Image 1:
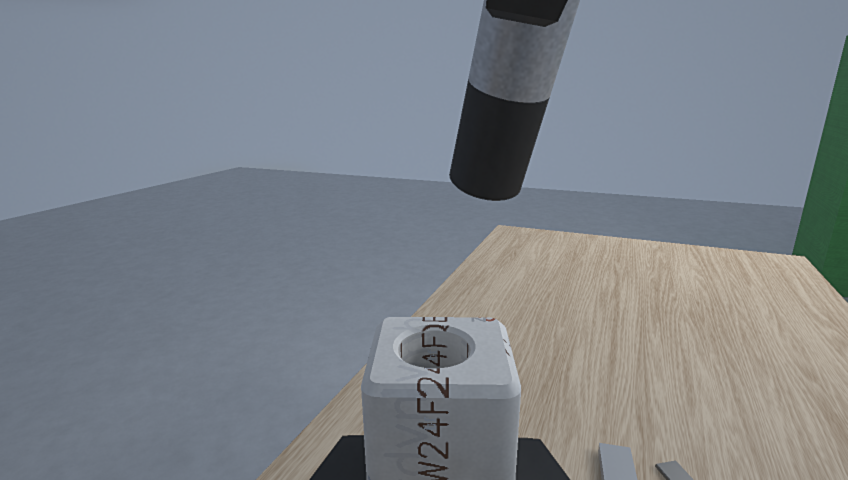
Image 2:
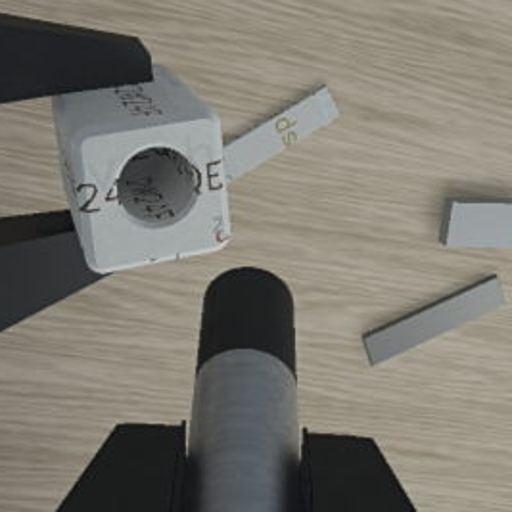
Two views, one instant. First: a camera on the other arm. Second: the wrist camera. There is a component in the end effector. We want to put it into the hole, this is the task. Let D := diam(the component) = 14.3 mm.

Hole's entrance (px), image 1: (434, 344)
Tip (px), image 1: (484, 181)
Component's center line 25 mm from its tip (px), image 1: (518, 51)
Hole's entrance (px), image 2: (157, 186)
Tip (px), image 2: (248, 303)
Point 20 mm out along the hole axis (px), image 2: (181, 224)
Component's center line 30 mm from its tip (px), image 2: (243, 450)
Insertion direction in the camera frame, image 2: [-0.25, -0.18, 0.95]
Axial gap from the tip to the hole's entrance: 32.3 mm
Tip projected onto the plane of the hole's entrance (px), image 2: (198, 228)
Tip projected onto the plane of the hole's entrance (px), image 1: (480, 328)
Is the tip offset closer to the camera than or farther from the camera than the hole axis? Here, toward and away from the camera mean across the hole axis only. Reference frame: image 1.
Farther
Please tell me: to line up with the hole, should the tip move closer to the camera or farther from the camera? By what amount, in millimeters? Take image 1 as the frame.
Closer, 7.5 mm
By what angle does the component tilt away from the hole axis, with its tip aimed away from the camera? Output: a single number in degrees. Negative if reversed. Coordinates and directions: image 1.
19
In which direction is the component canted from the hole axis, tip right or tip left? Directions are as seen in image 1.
Left
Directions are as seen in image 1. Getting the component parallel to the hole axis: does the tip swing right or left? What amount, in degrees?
Right, 10°
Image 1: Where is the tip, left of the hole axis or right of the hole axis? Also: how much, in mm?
Right, 9.6 mm
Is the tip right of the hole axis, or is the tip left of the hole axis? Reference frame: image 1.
Right
